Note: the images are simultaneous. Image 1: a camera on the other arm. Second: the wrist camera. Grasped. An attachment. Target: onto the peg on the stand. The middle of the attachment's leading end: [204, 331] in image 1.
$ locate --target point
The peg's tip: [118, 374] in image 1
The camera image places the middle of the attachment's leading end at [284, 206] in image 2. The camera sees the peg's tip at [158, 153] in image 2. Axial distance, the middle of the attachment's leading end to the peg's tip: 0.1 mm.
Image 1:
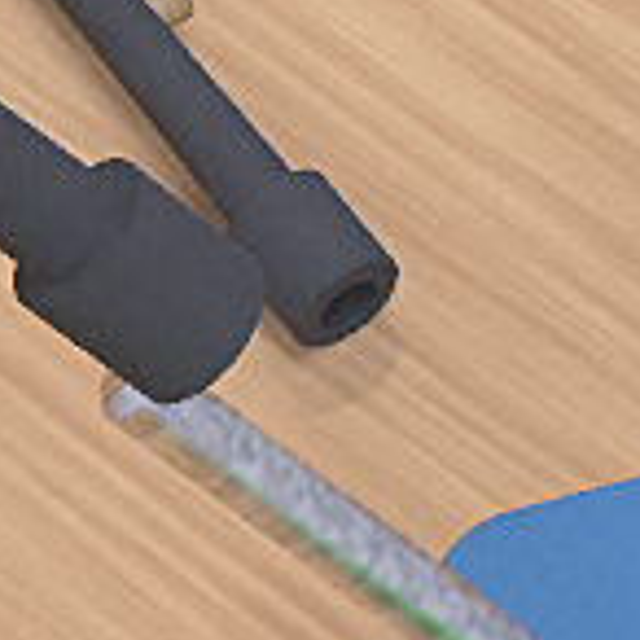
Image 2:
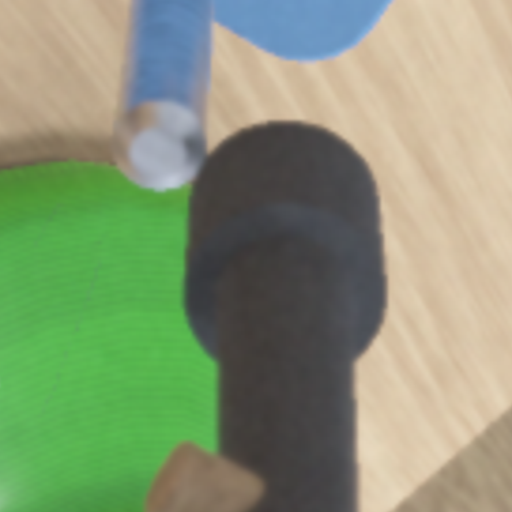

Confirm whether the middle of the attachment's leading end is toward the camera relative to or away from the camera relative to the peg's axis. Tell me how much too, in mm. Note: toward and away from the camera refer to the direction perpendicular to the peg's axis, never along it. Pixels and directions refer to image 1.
6 mm toward
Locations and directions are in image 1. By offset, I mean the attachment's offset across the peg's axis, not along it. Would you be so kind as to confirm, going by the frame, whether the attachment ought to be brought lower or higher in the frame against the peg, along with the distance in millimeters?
Lower, 6 mm
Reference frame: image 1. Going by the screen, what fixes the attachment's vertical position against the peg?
Bring it lower
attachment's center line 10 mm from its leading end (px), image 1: [96, 248]
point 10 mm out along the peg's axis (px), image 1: [11, 294]
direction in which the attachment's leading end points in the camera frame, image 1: [0.69, 0.56, 0.46]
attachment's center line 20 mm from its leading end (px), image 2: [286, 367]
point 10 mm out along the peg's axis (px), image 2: [151, 227]
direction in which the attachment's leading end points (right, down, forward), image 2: [0.00, -0.51, 0.86]
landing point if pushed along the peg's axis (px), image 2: [284, 205]
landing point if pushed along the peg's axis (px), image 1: [206, 332]
